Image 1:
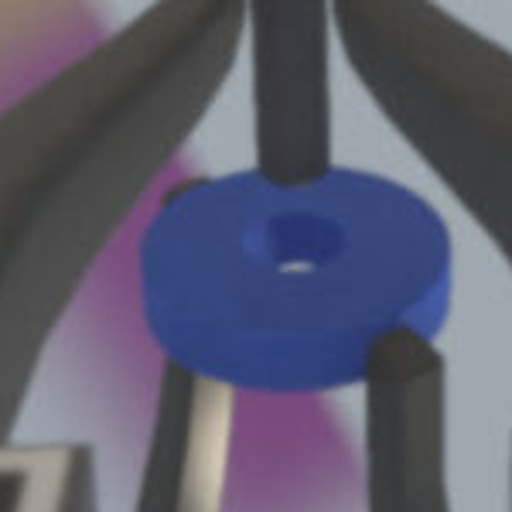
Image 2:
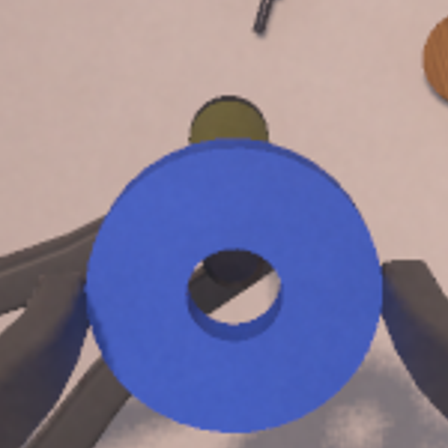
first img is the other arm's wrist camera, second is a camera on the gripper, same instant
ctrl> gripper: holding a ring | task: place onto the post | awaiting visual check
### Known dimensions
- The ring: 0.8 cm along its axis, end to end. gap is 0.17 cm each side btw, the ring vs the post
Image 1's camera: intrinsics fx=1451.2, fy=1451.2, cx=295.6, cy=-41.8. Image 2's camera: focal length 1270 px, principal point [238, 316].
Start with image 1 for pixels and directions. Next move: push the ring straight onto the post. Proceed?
Yes. It's lined up and straight, so guide it straight on.
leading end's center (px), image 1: [295, 240]
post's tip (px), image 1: [294, 173]
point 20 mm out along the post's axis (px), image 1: [298, 311]
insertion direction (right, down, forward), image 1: [-0.03, -0.93, -0.37]
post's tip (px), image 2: [233, 259]
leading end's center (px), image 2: [233, 279]
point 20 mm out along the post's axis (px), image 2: [235, 300]
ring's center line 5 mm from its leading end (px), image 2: [234, 289]
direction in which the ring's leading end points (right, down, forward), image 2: [-0.01, -0.30, 0.95]
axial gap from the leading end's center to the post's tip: 9.3 mm
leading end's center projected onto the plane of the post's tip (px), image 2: [233, 261]
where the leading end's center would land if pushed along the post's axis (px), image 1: [293, 174]
